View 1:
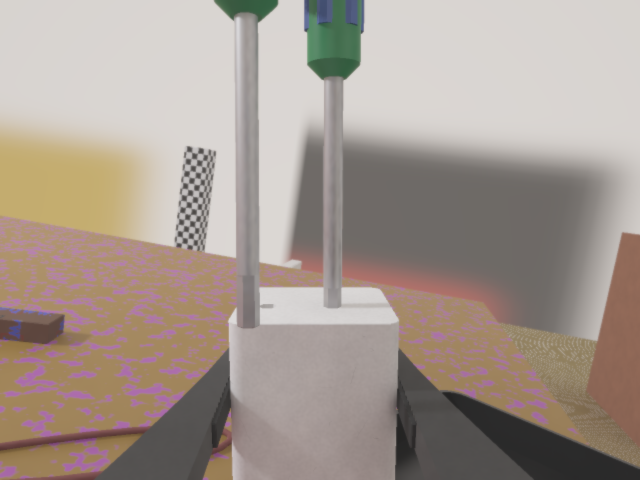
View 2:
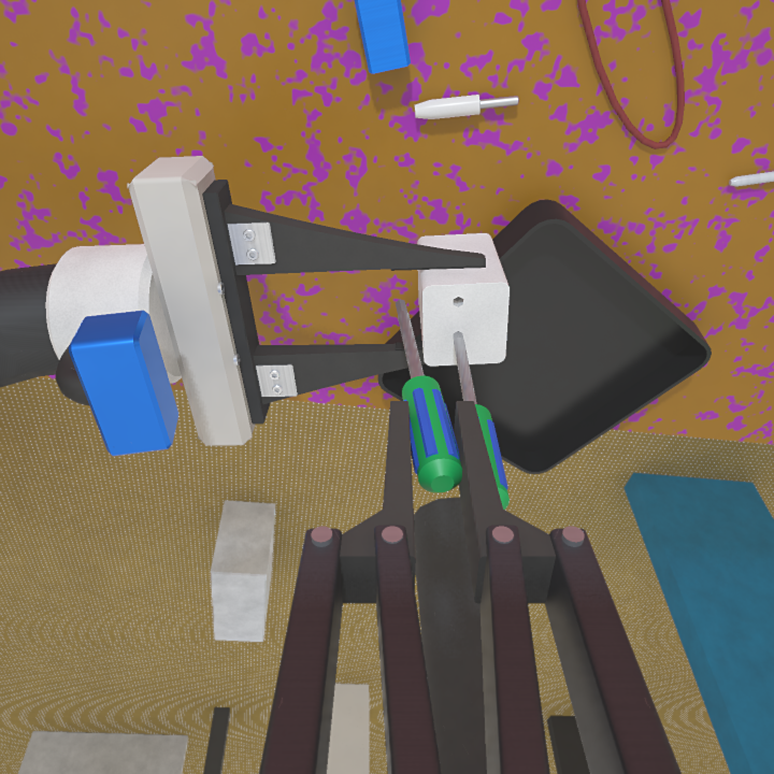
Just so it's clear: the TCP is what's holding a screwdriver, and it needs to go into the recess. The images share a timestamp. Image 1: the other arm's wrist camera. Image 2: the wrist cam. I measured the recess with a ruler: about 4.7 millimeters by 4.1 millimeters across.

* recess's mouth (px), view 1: [267, 306]
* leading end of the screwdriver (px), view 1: [248, 326]
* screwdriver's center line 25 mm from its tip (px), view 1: [247, 194]
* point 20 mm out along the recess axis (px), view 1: [266, 222]
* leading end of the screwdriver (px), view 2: [400, 303]
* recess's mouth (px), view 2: [458, 301]
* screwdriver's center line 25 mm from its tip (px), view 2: [407, 335]
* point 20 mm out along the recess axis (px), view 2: [463, 326]
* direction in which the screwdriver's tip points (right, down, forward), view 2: [-0.09, -0.56, 0.82]
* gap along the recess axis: 2.2 mm
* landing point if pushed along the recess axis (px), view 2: [400, 301]
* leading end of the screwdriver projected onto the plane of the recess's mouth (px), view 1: [248, 337]

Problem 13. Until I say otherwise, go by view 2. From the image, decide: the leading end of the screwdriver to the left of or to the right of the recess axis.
left

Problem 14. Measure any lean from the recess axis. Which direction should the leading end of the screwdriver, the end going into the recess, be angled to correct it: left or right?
right

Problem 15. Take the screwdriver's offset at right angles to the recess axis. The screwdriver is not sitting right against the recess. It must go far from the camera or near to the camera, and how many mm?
Far from the camera, by 3.5 mm.

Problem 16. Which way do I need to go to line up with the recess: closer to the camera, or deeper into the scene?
Deeper into the scene.

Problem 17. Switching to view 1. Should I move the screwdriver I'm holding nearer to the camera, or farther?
I should move it farther.

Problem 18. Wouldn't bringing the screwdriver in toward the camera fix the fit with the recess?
No
